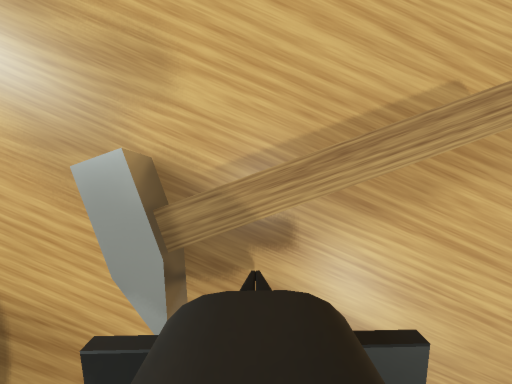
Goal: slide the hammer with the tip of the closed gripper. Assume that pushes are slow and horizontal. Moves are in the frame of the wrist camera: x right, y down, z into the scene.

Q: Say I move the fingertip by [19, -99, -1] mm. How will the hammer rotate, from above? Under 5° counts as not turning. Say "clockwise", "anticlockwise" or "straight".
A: anticlockwise

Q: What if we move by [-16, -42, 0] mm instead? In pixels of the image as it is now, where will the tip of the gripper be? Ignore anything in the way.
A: [228, 203]
